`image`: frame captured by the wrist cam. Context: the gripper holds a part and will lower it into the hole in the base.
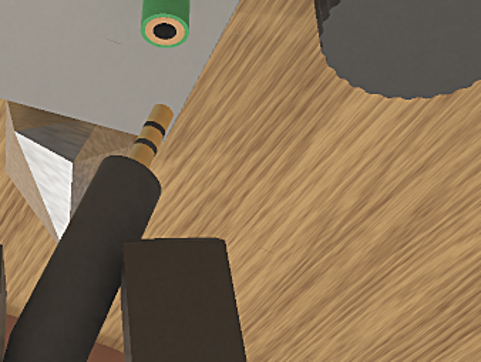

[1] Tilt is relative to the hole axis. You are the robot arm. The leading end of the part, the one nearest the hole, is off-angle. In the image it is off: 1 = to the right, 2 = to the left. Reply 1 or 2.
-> 1
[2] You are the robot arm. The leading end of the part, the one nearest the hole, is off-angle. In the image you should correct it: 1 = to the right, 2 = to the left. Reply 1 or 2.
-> 2
